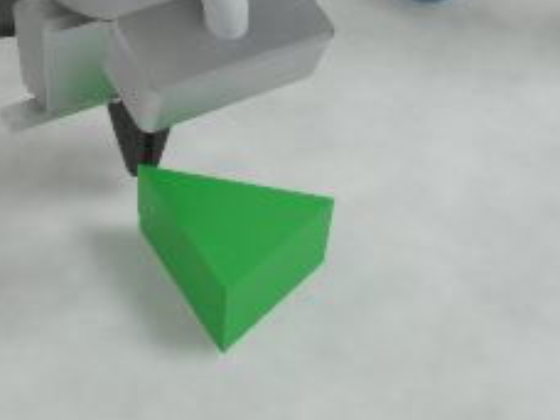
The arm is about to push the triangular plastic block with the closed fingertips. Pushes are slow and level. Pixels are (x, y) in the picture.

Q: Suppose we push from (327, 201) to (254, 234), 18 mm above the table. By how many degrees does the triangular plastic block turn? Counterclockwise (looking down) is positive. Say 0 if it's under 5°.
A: -19
